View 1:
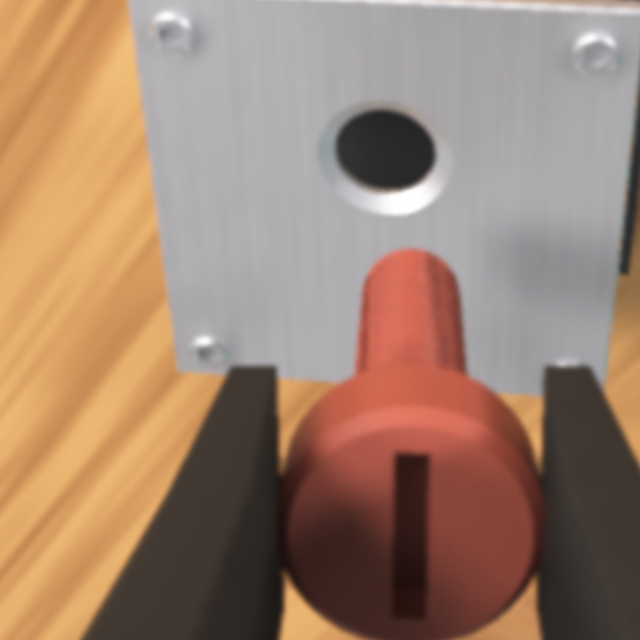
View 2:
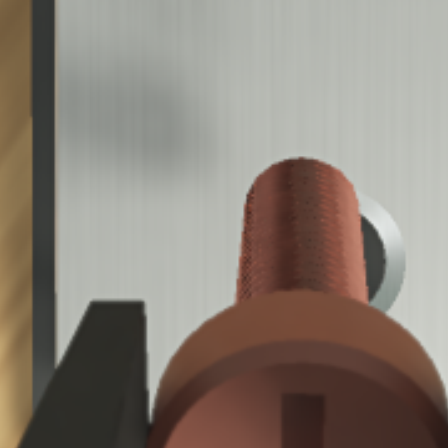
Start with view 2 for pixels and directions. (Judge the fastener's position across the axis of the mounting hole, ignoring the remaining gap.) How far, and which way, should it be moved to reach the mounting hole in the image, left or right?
5.3 mm right

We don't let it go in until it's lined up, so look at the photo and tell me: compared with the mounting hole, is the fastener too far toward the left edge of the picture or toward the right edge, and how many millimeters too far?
Toward the left edge, 5.3 mm

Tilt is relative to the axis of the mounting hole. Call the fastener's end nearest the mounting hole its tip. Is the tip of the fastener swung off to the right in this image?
Yes.

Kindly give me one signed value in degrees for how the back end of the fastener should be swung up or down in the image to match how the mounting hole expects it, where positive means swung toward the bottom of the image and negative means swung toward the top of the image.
-20°

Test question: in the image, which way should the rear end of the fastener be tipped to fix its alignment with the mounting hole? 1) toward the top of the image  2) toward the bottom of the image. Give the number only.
1

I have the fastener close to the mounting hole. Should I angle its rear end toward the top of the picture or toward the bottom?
Top

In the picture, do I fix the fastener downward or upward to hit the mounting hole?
Fix it downward in the picture.

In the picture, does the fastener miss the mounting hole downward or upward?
It misses upward in the picture.
